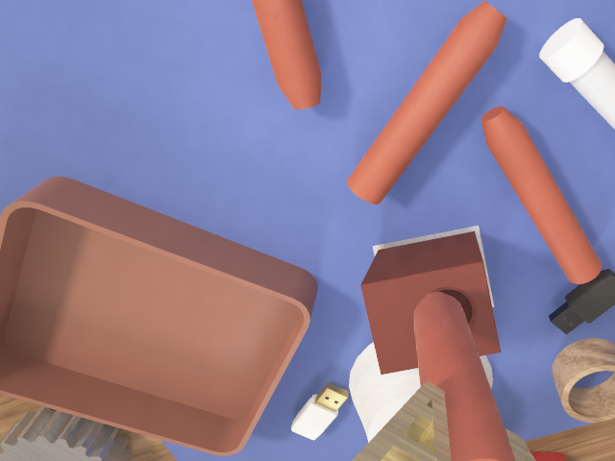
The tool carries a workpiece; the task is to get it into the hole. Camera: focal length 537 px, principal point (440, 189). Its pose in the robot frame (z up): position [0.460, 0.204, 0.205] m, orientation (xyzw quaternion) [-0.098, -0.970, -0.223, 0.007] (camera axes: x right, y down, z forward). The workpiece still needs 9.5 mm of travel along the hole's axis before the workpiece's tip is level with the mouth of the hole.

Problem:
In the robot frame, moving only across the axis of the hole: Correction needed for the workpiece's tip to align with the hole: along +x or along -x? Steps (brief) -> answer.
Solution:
Move right ≈ 4.3 mm, along [-0.98, 0.19, 0.06]
Move to the far side ≈ 6.3 mm, along [0.20, 0.93, 0.31]
x: 4.3 × -0.98 + 6.3 × 0.2 = -3.0 mm
Answer: -x
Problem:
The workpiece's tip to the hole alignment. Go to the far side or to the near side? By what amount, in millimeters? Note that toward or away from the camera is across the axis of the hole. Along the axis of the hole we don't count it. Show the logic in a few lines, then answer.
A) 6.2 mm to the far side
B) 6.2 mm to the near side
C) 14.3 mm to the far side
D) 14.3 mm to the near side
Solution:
Tip at (436, 305), hole at (448, 313)
Gap along the axis ≈ 9.5 mm
Pushed straight in, it lands at (436, 296)
Its miss has a component of 17.3 px to the near side
Scale that way ≈ 2.77 px/mm
Offset = 17.3 / 2.77 = 6.2 mm
Answer: A
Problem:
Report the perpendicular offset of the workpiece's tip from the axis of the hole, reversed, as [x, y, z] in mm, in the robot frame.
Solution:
[-2.9, 6.6, 2.2]
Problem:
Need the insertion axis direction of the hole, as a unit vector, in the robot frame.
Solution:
[0.00, 0.32, -0.95]
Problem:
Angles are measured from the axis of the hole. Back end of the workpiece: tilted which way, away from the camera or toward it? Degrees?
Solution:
Away from the camera, 3°
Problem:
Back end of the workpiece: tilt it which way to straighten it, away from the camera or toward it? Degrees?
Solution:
Toward the camera, 3°
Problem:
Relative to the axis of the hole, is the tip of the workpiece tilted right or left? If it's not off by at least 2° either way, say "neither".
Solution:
left
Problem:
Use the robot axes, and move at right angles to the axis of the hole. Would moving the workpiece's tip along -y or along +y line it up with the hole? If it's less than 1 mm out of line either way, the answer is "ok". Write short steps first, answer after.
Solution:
Move right ≈ 4.3 mm, along [-0.98, 0.19, 0.06]
Move to the far side ≈ 6.3 mm, along [0.20, 0.93, 0.31]
y: 4.3 × 0.19 + 6.3 × 0.93 = 6.7 mm
Answer: +y
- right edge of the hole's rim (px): (472, 313)
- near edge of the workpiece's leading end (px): (436, 291)
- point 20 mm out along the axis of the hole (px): (449, 336)
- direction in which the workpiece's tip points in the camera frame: [-0.10, -0.18, 0.98]
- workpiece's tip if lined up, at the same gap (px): (448, 323)
